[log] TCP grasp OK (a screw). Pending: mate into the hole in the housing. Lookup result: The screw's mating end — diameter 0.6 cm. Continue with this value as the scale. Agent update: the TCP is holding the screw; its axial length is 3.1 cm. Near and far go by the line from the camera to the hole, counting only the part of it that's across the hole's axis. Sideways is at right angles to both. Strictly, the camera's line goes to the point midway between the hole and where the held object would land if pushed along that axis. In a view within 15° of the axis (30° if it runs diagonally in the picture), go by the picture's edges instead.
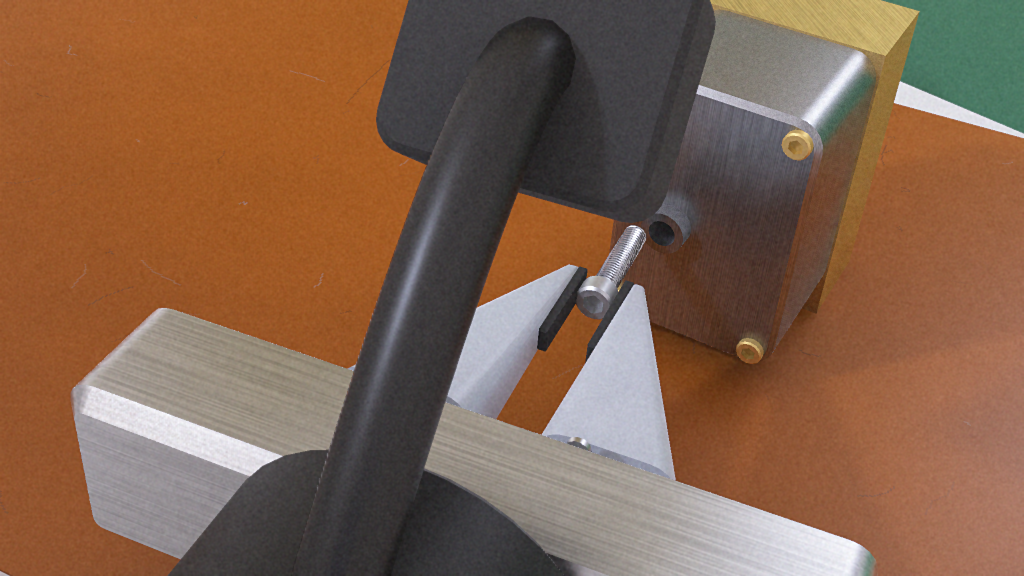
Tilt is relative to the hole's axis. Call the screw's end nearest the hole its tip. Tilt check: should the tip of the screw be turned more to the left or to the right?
right
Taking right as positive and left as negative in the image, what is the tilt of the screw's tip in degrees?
-6°
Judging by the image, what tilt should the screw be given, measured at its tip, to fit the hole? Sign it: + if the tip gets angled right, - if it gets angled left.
6°
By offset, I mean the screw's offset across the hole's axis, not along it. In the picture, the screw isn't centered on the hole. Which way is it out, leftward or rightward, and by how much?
Leftward, 4.7 mm
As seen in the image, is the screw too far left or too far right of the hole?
Too far left
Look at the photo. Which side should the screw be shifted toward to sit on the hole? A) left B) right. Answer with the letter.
B
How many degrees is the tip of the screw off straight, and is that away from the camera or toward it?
4°, away from the camera
